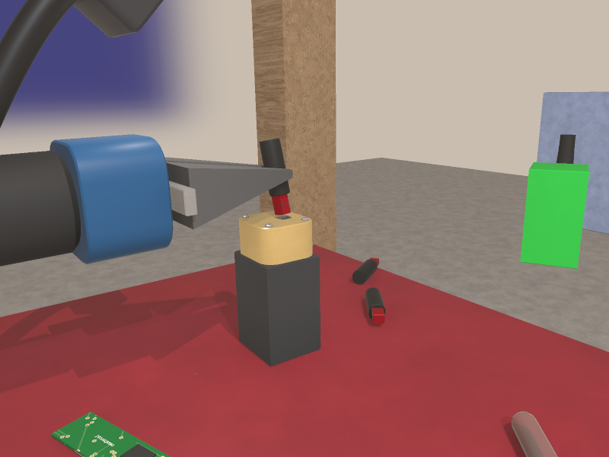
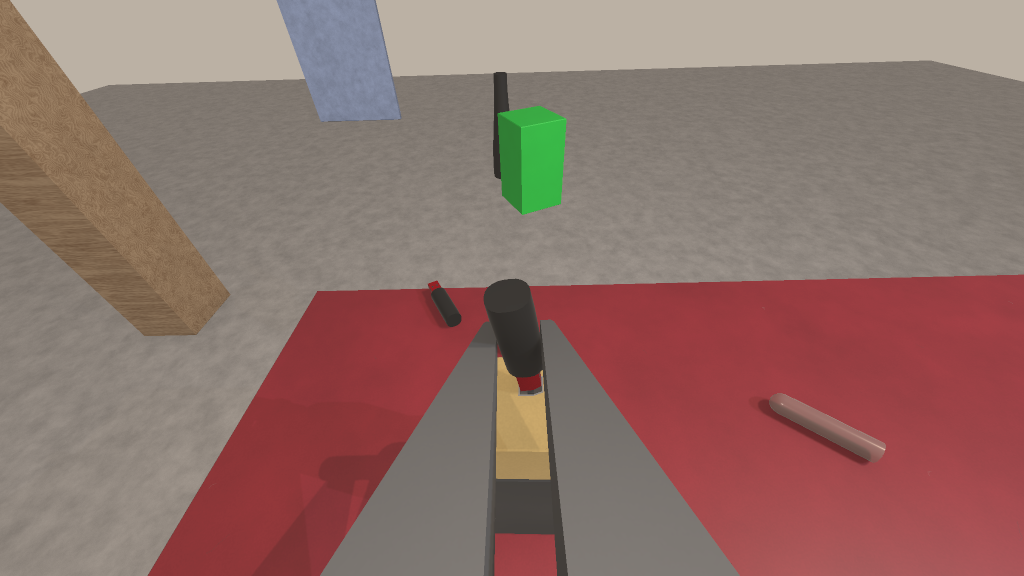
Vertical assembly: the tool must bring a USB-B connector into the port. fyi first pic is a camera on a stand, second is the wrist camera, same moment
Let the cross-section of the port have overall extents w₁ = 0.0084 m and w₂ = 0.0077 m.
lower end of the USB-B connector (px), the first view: (283, 213)
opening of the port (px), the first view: (283, 217)
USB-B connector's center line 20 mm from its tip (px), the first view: (277, 181)
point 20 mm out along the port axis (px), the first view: (282, 185)
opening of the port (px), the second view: (530, 384)
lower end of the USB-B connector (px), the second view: (530, 380)
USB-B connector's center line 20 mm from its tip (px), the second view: (521, 348)
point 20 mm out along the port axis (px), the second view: (531, 347)
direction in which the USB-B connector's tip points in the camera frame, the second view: [0.17, 0.66, 0.73]
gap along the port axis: 2.5 mm
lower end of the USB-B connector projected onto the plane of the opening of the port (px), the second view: (530, 384)
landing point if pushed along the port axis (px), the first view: (283, 217)

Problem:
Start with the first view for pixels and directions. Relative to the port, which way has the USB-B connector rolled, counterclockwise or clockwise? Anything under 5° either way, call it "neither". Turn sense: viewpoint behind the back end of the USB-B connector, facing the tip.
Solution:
neither

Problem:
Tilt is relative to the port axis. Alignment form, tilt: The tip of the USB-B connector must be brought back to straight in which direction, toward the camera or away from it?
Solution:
The tip must be brought back 4° away from the camera.

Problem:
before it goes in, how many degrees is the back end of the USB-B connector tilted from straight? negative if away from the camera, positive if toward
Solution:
-4°

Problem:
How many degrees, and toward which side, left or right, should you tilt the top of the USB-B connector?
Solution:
9 degrees, right

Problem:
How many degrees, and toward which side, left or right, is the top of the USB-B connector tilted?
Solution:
9 degrees, left

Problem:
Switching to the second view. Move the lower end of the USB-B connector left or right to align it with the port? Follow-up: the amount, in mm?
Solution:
0.0 mm
